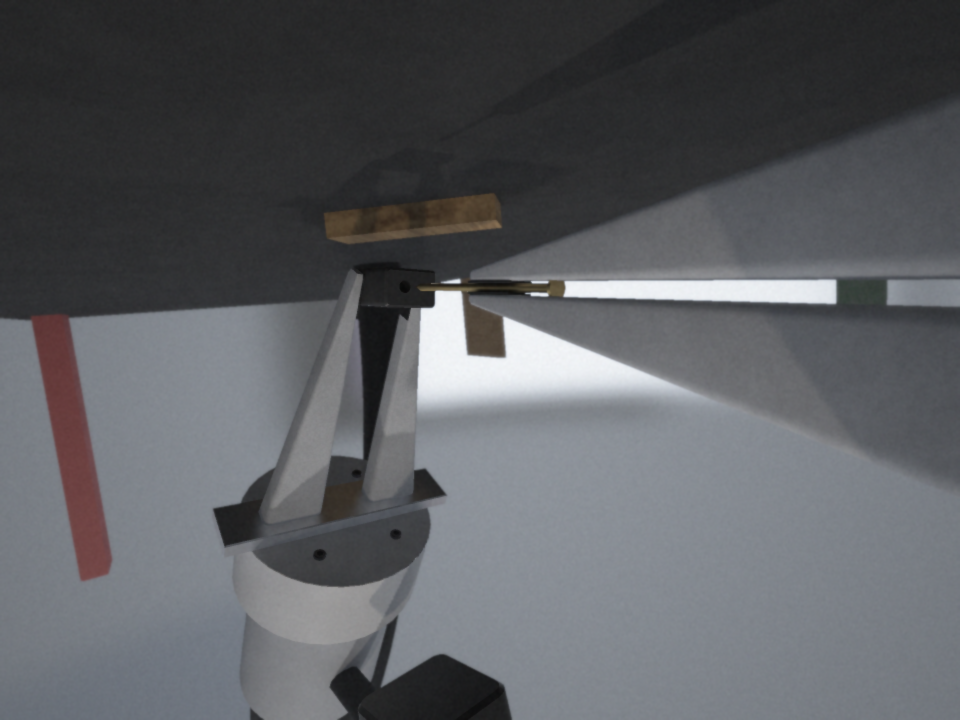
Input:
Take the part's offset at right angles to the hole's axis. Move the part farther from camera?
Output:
Yes
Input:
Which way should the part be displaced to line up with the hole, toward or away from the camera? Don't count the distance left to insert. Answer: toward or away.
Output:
away
